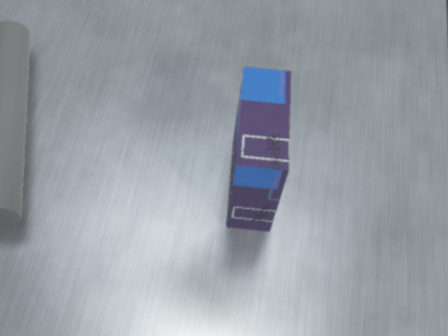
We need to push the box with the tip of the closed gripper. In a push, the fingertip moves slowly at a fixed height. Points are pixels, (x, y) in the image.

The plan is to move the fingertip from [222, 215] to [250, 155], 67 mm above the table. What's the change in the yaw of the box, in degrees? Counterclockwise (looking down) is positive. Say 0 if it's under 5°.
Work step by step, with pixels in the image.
In the image, it goes mostly up.
The center of mass is at [257, 152]. Projected to the push's height, it's at [261, 132].
The push's line passes through the center of mass.
Pushing up, through the center of mass, slides it with almost no turn.
Answer: 0
